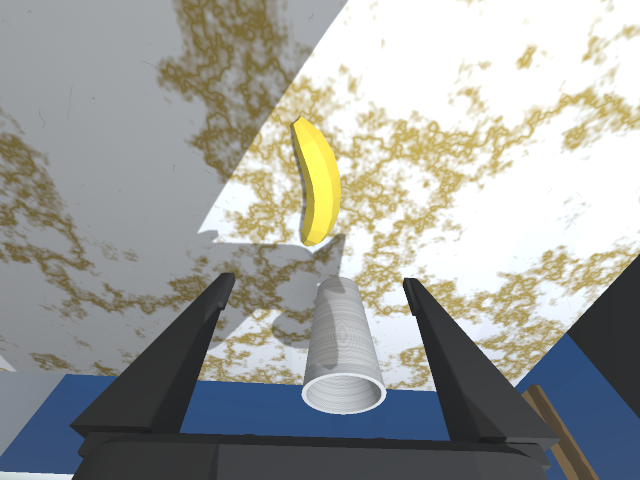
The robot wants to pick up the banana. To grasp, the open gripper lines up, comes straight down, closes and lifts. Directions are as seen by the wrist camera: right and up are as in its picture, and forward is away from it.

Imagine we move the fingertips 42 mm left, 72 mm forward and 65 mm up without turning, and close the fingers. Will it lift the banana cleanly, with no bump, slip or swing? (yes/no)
no
